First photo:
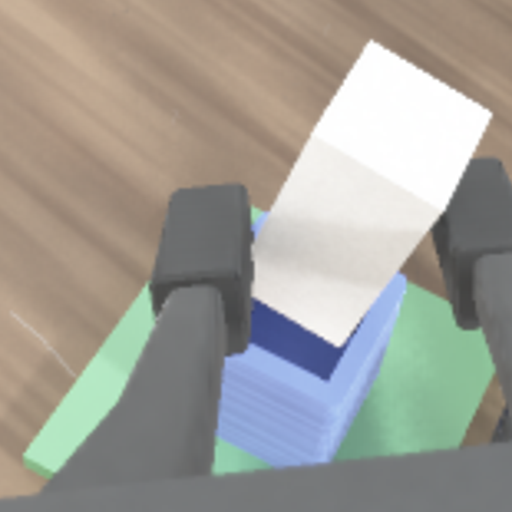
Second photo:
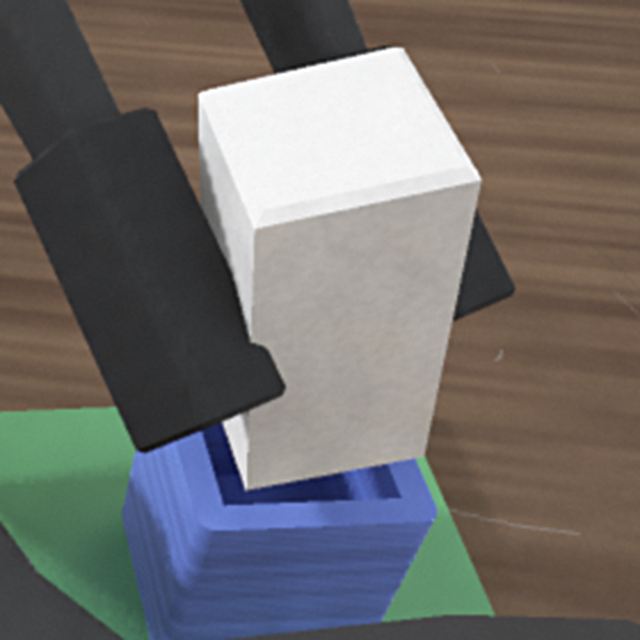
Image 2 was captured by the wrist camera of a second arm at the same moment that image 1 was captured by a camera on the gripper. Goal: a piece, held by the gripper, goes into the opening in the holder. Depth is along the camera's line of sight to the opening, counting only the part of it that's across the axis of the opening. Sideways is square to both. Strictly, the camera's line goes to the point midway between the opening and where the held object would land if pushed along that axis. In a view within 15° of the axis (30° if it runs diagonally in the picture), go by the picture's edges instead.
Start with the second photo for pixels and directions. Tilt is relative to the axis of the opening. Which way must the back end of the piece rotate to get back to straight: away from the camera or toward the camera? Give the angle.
Away from the camera, 8°
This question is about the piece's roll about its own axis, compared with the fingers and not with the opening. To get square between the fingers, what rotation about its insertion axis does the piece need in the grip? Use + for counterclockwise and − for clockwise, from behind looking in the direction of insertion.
30°
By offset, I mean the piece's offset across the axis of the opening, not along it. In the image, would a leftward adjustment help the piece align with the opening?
Yes
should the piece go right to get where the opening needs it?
no
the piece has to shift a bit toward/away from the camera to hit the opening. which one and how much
away, 1.4 mm
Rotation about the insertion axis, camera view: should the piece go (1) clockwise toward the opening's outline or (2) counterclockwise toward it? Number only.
1
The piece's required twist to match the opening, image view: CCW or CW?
CW
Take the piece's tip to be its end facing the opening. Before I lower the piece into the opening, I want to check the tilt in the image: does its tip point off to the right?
Yes
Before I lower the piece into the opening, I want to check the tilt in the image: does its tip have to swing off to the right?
No
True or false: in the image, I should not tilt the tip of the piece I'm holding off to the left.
False
